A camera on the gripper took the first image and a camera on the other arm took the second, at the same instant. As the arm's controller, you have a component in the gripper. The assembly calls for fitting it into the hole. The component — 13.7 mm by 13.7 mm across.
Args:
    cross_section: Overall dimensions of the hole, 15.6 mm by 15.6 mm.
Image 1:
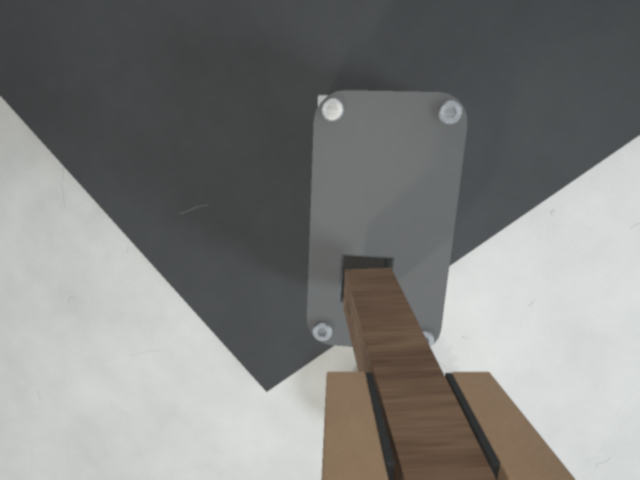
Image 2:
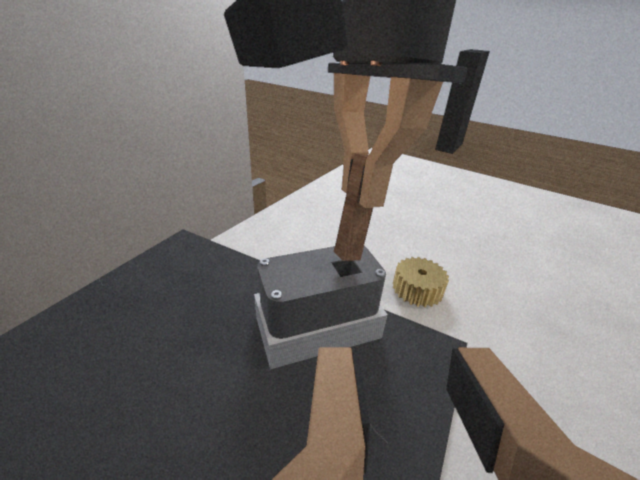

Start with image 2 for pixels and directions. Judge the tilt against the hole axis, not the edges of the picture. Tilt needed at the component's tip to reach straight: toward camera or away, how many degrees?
Away, 15°
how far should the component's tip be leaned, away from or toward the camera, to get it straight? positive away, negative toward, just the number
+15°
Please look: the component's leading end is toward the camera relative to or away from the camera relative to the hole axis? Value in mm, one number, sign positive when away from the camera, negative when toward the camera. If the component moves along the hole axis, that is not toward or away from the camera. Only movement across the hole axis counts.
-0.3
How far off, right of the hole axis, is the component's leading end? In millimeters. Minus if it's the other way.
-0.7
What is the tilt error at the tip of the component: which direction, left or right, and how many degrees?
Left, 6°
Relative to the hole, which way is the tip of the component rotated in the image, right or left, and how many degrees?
Left, 6 degrees
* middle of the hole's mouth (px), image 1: (365, 280)
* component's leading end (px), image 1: (366, 288)
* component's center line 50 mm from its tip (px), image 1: (418, 435)
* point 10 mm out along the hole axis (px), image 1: (366, 291)
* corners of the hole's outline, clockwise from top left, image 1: (342, 255), (392, 258), (388, 304), (340, 300)
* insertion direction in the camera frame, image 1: [0.12, -0.24, 0.96]
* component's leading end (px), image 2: (346, 256)
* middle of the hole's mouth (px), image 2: (346, 267)
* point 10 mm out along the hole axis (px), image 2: (347, 255)
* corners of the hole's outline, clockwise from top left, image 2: (331, 262), (352, 258), (361, 272), (340, 276)
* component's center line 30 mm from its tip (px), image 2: (356, 213)
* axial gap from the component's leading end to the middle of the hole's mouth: 9.7 mm
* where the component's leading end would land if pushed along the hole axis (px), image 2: (345, 267)
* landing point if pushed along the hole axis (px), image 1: (365, 277)
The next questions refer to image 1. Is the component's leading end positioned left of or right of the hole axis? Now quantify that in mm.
right, 0.2 mm
